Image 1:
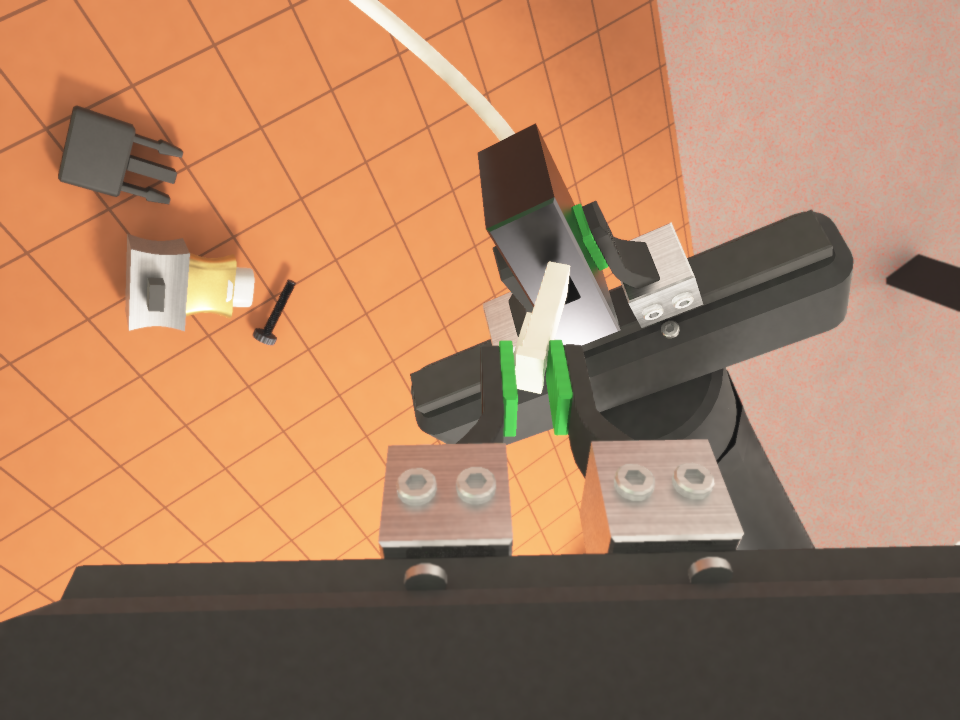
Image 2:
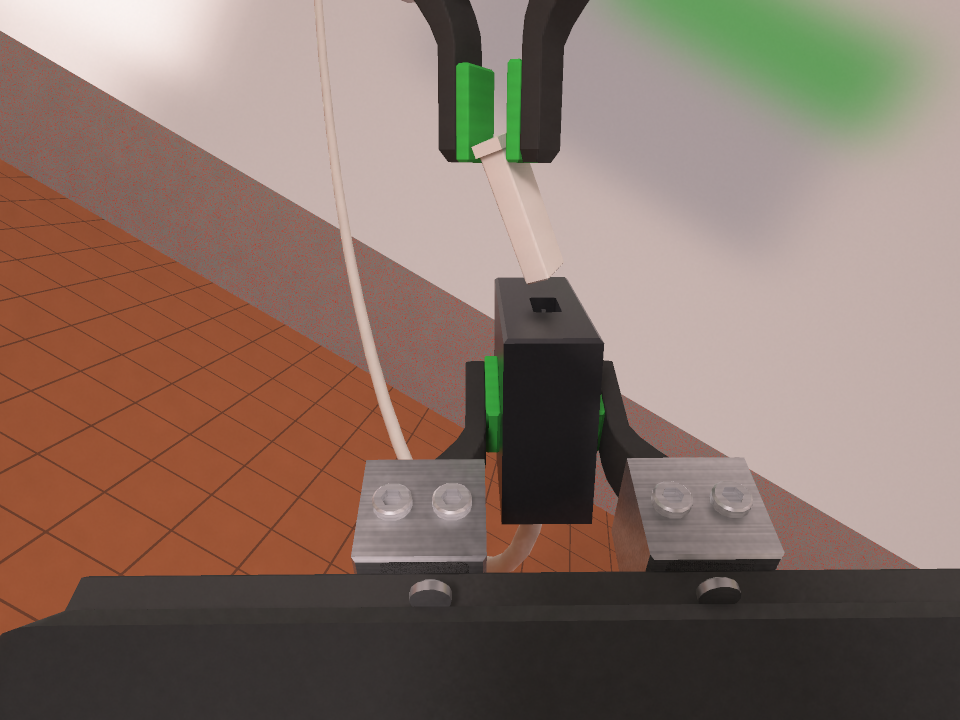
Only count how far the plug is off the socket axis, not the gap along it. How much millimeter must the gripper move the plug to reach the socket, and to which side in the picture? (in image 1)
1 mm to the right
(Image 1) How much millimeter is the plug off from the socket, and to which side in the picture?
1 mm to the left
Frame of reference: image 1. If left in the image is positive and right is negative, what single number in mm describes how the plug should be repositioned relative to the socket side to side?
-1 mm
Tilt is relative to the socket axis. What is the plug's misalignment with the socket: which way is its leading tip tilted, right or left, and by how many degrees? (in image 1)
Right, 21 degrees
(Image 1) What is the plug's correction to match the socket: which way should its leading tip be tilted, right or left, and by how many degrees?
Left, 21 degrees
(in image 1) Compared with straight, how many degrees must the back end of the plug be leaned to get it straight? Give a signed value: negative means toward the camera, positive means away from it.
-3°
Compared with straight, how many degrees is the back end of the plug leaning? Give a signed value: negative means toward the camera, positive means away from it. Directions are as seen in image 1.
+3°
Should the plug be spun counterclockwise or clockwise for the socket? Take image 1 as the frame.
Counterclockwise
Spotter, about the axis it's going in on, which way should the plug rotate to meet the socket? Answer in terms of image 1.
Counterclockwise
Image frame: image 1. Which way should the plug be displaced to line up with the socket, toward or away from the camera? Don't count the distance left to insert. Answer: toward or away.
away
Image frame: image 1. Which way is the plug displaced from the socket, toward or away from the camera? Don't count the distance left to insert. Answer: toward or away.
toward
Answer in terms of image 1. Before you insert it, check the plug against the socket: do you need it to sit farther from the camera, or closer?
Farther
